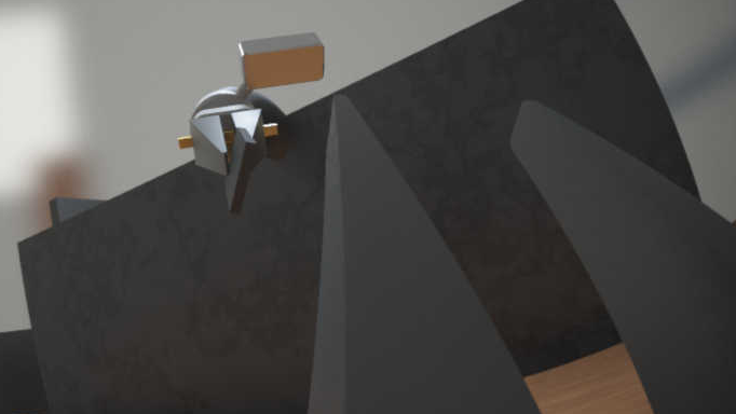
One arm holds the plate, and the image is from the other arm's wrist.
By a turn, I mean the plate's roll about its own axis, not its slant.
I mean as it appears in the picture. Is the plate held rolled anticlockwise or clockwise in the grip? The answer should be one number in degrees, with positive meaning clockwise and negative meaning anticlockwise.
+20.6

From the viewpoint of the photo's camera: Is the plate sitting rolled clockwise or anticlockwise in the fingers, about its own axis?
Clockwise

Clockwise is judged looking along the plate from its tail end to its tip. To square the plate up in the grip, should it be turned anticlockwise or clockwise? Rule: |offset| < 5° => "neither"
Clockwise

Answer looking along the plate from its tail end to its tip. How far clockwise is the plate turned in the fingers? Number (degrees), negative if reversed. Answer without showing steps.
-20.6
